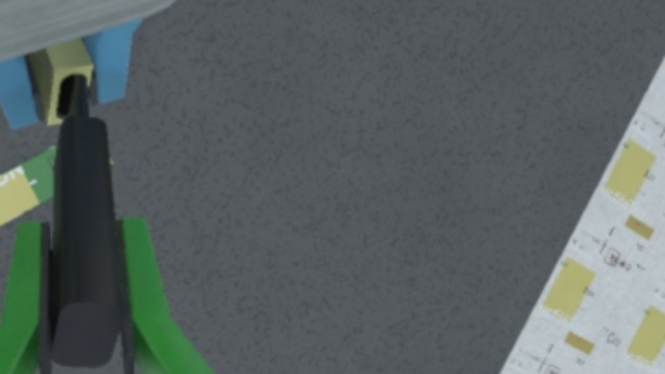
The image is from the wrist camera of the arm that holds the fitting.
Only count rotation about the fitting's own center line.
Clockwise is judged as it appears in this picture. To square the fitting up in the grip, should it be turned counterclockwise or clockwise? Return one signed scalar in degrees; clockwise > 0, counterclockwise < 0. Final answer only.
-10
